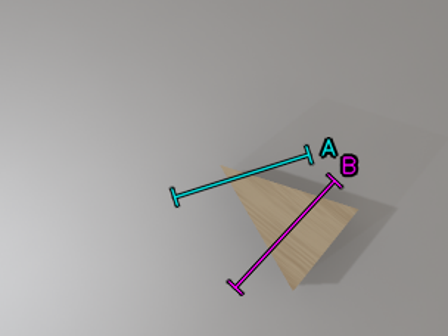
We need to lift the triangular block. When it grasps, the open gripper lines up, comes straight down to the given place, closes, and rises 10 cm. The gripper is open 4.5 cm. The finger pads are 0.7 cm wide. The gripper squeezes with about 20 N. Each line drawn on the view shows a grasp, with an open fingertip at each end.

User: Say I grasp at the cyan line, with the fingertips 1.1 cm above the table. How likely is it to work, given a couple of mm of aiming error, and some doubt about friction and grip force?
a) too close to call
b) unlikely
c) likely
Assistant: c
